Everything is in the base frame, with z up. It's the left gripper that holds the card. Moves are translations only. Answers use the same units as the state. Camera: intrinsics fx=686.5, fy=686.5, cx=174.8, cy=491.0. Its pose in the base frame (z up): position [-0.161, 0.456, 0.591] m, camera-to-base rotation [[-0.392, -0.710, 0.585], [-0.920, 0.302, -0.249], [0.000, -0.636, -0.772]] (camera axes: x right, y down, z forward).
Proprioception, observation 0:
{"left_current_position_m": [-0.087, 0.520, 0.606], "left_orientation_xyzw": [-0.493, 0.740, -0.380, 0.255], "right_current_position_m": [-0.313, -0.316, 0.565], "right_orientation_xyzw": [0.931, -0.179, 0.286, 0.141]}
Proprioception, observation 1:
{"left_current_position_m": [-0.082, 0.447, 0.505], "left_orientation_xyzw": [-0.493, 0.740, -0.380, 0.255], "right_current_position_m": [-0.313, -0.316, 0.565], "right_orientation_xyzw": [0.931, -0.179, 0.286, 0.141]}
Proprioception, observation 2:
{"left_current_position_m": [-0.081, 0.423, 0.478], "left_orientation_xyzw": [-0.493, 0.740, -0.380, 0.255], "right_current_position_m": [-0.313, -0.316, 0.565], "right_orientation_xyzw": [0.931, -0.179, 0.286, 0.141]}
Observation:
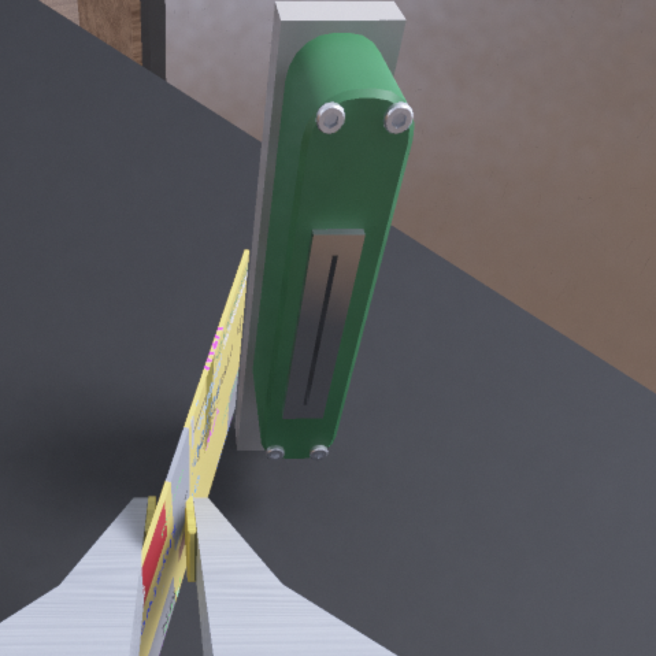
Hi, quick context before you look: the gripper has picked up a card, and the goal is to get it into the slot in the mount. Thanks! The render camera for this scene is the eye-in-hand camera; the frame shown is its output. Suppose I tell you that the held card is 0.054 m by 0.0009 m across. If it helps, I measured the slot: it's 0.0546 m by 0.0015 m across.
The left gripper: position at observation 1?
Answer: [-0.082, 0.447, 0.505]
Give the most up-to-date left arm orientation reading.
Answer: [-0.493, 0.740, -0.380, 0.255]
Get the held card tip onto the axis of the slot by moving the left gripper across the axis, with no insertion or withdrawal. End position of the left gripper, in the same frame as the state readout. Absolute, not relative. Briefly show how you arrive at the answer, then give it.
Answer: Now at [-0.081, 0.423, 0.478]
Move by [-0.011, -0.026, -0.026]
x: -0.081 - 0.011 = -0.092
y: 0.423 - 0.026 = 0.397
z: 0.478 - 0.026 = 0.452
So: [-0.092, 0.397, 0.452]
